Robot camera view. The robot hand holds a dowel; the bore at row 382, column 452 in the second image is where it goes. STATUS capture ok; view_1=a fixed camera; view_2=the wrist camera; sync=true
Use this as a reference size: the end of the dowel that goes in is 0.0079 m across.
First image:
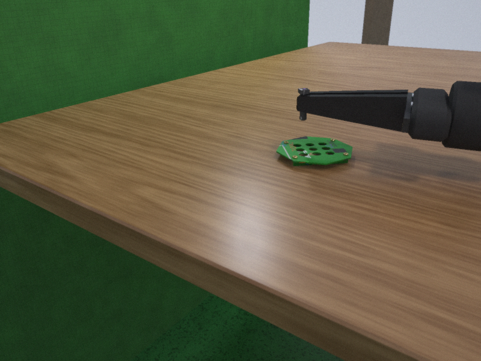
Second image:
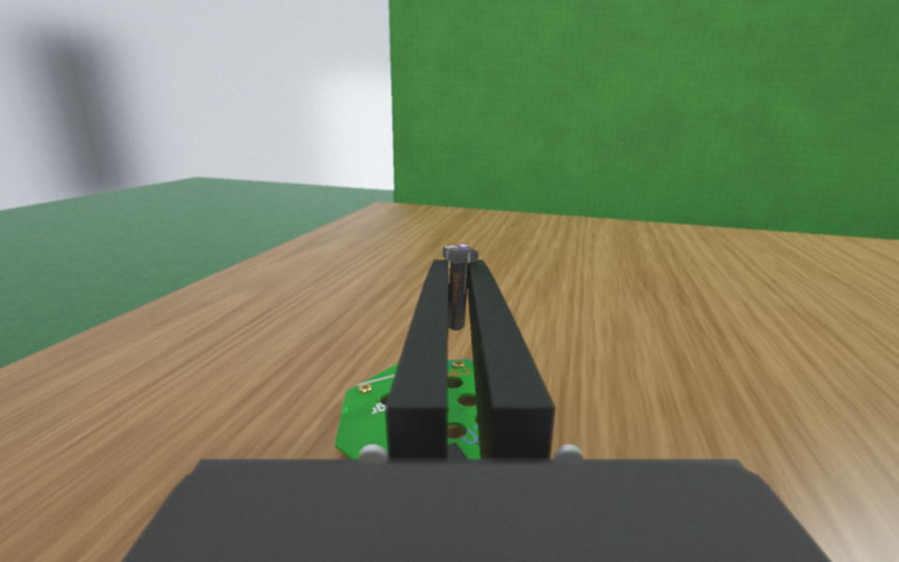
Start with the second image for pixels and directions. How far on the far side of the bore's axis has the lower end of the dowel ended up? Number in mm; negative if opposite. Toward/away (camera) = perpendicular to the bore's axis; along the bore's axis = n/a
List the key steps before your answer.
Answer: The second image: leading end at (455, 327), bore at (452, 382)
The first image: leading end at (302, 120), bore at (297, 145)
Let g be the gap along the axis, d the offset away from the second image's camera, and s the offset to the right in the second image
s ≈ 0.7 mm
In the second image it looks 22.8 mm out along the axis: 0.83 g + 0.55 d = 22.8
In the first image it looks 5.3 mm across the axis (right is positive): -0.97 d + 0.26 s = 5.3
Solving: g = 31.0 mm, d = -5.3 mm
Answer: -5.3

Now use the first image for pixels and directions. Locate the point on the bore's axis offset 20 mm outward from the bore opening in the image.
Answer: (297, 128)

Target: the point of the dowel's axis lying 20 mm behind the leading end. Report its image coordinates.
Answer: (303, 102)

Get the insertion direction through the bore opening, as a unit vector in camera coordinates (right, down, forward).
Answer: [0.02, 0.90, 0.43]

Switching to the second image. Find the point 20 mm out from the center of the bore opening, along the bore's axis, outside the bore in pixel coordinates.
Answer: (453, 344)

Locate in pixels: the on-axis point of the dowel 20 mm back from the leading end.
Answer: (458, 284)

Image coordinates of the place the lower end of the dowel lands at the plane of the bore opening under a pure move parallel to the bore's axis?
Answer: (453, 388)

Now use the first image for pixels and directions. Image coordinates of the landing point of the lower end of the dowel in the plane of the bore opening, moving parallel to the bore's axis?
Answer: (301, 145)

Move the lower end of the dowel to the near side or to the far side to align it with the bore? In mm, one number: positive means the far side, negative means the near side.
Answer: +0.7

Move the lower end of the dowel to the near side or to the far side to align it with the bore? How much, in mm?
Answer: 0.7 mm to the far side

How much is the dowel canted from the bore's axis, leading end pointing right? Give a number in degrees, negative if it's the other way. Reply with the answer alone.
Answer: +1
